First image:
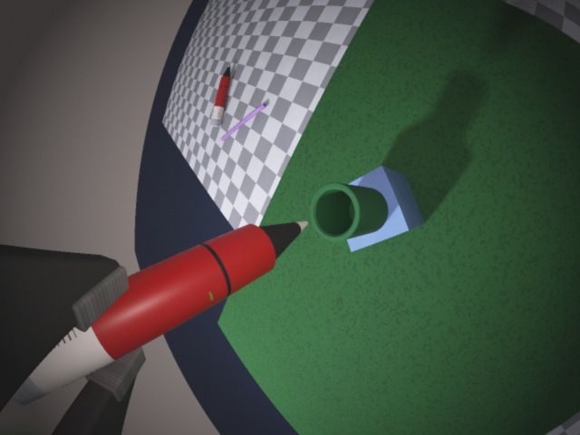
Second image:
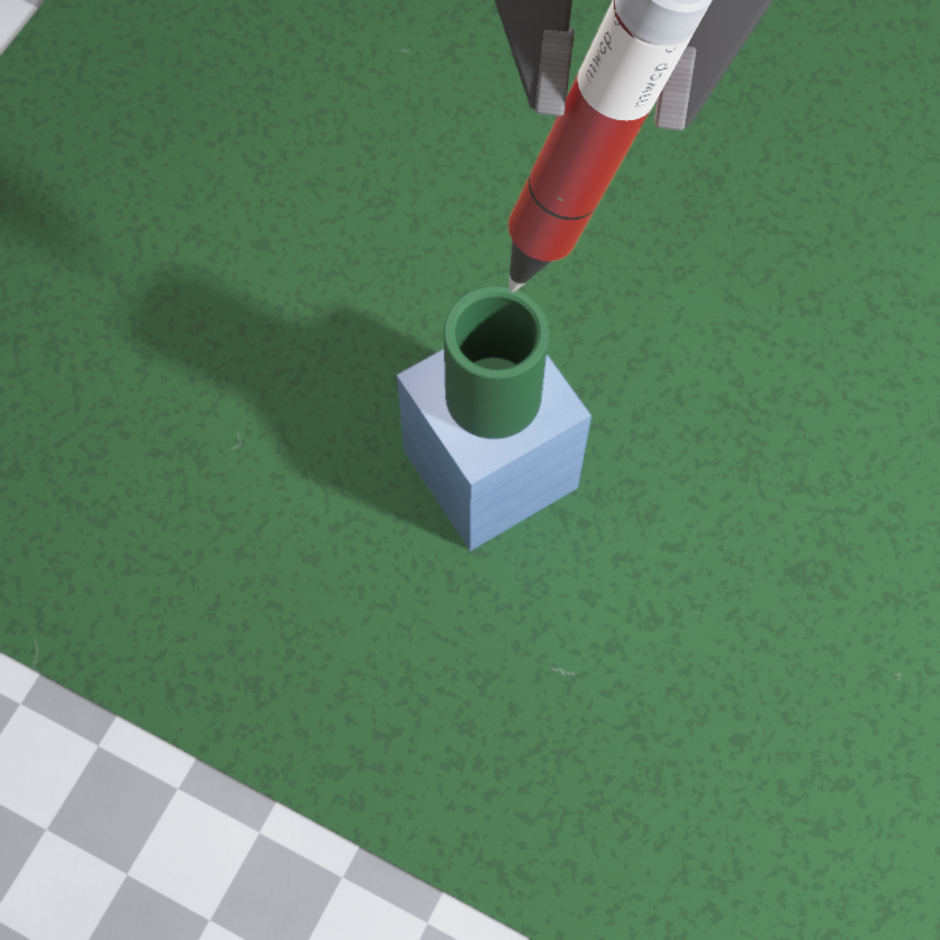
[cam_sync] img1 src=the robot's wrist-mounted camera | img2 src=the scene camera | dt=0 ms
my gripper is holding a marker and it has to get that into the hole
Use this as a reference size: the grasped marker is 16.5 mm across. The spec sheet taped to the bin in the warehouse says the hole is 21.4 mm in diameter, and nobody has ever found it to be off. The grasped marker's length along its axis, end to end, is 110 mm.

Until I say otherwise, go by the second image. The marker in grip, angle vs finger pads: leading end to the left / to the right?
Left
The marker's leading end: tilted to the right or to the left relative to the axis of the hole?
Left
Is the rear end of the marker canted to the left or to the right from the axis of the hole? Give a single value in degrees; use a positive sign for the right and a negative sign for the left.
14
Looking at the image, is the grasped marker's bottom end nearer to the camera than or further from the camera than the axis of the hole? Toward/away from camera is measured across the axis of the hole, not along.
Further
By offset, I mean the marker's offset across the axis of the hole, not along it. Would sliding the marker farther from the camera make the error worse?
Yes
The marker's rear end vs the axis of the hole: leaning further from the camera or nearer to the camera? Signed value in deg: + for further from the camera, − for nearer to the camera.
3
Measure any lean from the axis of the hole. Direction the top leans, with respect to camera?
Away from the camera.
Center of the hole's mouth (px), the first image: [333, 212]
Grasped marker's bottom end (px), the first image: [306, 223]
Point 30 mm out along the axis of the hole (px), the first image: [287, 214]
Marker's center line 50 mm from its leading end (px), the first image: [190, 282]
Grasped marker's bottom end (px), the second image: [512, 289]
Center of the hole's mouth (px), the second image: [496, 331]
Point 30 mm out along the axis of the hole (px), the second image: [498, 271]
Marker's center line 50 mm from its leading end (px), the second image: [574, 168]
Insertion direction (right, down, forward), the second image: [-0.01, 0.39, 0.92]
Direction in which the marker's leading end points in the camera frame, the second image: [-0.25, 0.41, 0.87]
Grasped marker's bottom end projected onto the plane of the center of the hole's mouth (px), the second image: [509, 328]
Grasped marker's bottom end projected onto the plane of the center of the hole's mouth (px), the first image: [333, 220]
